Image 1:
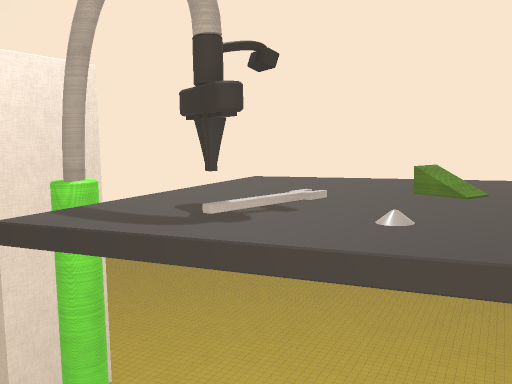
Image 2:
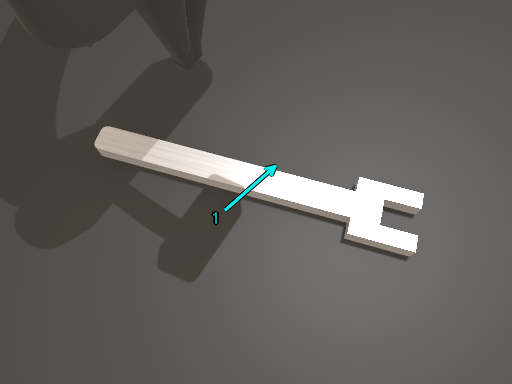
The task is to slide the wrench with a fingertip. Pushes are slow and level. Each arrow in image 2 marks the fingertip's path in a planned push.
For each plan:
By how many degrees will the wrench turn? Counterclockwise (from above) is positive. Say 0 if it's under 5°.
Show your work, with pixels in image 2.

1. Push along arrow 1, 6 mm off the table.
Center of mass: (266, 184)
Path: (225, 209) to (274, 166)
Looking along the push, its line passes 6 mm left of the center of mass.
Pushing on the left turns it clockwise.
Answer: -16
